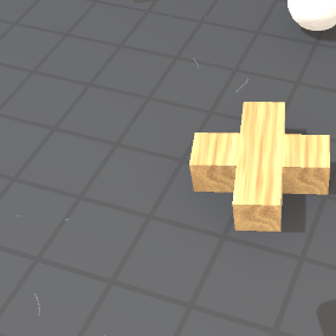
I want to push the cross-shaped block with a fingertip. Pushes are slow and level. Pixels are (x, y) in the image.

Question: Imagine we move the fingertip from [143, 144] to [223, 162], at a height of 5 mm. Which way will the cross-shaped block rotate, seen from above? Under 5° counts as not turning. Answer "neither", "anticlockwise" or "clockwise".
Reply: neither

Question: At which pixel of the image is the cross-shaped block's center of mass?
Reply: [261, 163]
